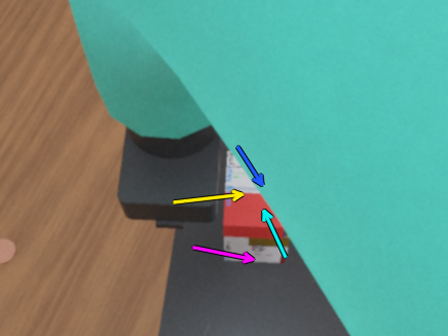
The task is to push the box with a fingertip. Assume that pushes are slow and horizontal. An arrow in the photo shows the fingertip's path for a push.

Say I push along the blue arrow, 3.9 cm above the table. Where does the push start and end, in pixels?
From [238, 147] to [261, 184]

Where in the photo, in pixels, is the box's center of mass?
[257, 209]

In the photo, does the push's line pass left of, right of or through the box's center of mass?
Right of it

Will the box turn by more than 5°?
Yes.
